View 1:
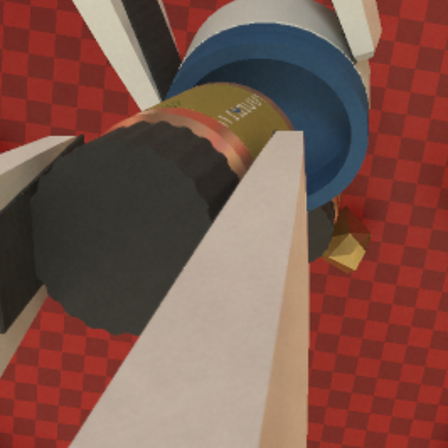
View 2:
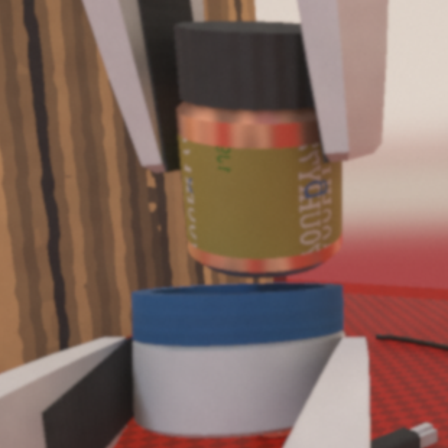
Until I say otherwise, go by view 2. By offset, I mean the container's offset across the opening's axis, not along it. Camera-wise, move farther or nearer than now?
Farther
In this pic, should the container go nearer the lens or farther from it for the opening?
Farther
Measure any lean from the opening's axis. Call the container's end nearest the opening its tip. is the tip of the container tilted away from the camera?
yes
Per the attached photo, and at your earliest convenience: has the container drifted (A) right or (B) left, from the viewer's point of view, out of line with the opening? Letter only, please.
A
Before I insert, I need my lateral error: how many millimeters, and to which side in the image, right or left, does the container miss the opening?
5.0 mm, right
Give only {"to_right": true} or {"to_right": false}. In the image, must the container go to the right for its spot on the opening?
{"to_right": false}
